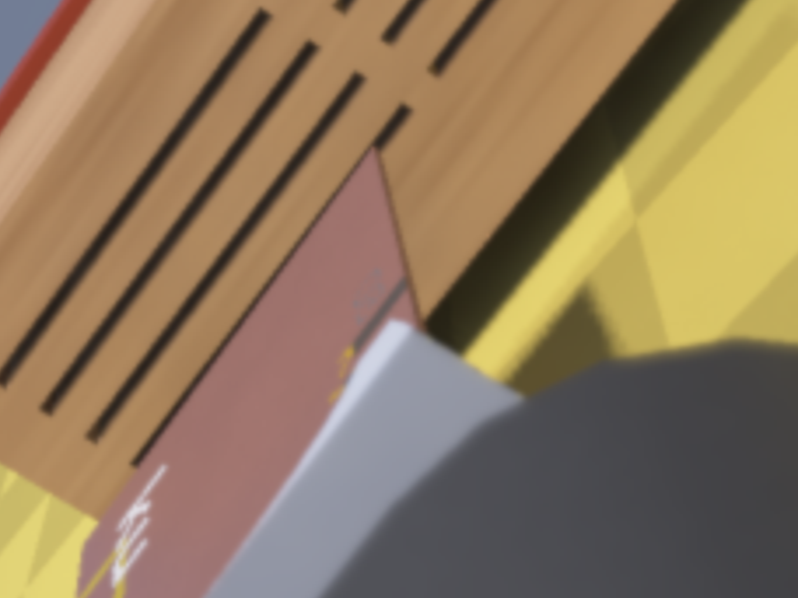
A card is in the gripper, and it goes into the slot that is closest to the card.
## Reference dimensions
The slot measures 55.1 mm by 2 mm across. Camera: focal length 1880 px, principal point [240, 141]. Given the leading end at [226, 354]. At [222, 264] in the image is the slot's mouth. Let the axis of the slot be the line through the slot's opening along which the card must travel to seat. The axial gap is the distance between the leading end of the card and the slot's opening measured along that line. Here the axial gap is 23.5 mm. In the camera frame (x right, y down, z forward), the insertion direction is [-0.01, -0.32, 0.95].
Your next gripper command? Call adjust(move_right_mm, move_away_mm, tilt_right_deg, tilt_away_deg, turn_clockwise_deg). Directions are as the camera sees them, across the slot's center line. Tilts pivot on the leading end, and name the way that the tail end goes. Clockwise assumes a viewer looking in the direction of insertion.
adjust(-0.4, -0.3, 0, 0, 1)
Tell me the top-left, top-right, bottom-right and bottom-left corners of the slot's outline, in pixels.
[353, 72], [368, 82], [99, 443], [84, 434]
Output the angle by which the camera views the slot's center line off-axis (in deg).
22.4 deg
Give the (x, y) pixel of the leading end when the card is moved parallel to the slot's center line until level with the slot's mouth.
[225, 266]
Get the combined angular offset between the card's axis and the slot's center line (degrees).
0.0 deg
